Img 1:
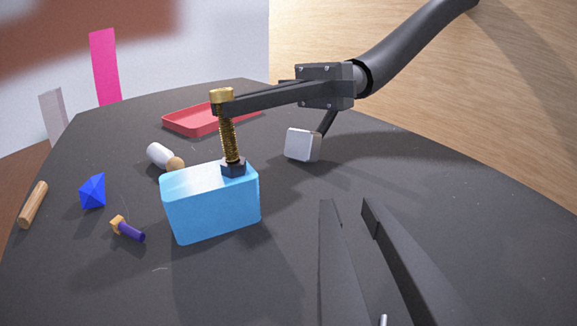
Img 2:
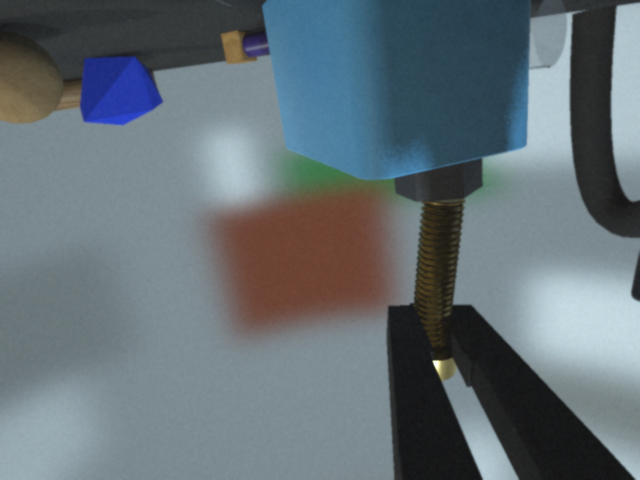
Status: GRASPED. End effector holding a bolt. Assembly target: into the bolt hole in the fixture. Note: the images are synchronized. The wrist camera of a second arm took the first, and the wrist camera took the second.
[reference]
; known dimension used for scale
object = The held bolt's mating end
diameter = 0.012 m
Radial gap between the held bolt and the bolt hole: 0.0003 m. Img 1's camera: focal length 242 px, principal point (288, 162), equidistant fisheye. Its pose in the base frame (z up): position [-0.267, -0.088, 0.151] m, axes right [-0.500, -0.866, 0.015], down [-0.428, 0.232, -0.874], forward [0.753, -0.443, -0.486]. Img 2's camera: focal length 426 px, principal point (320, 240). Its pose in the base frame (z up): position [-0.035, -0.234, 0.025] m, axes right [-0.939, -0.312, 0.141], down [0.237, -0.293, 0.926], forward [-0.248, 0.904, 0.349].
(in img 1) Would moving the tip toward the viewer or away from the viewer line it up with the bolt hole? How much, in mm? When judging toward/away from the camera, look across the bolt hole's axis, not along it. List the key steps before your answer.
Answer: Img 1: tip at (232, 159), bolt hole at (232, 160)
Img 2: tip at (443, 197), bolt hole at (438, 189)
Let g be the gap along the axis, d the offset away from img 1's camera, and s the offset to the right in img 1
s ≈ -0.2 mm
In img 1 it looks 1.3 mm out along the axis: 0.88 g + 0.47 d = 1.3
In img 2 it looks 1.4 mm across the axis (right is positive): -0.67 d + 0.74 s = 1.4
Solving: g = 2.7 mm, d = -2.3 mm
So: Away, 2.3 mm
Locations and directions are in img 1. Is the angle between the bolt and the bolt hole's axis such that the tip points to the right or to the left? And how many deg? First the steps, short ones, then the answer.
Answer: Tip at (232, 159)
50 mm back along its center line: (221, 97)
If it were straight, that would be at (227, 98)
The difference has a component of 5.3 px to the left
At about 1.36 px/mm, that's 5.3 / 1.36 = 3.9 mm
Its back end leans asin(3.9 / 50) = 4° that way, so its tip points to the right
So: Right, 4 degrees
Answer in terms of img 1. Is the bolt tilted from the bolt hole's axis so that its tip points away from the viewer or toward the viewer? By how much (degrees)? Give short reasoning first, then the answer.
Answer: If it were straight, the bolt would be seen about 62° from end-on
It's seen about 69° from end-on
Its back end leans 69 - 62 = 7° away from the viewer, so its tip points toward the viewer
So: Toward, 7 degrees
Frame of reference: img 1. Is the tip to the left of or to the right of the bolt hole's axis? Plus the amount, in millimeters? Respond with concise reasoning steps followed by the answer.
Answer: Tip at (232, 159), bolt hole at (232, 160)
Gap along the axis ≈ 2.7 mm
Pushed straight in, it lands at (232, 162)
Its miss has a component of 0.3 px to the left
Scale that way ≈ 1.22 px/mm
Offset = 0.3 / 1.22 = 0.2 mm
So: Left, 0.2 mm
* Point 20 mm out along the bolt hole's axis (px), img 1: (230, 138)
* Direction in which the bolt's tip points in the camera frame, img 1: [0.09, 0.91, 0.41]
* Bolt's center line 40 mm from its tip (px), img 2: (431, 322)
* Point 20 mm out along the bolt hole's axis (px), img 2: (441, 257)
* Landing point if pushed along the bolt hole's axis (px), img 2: (443, 187)
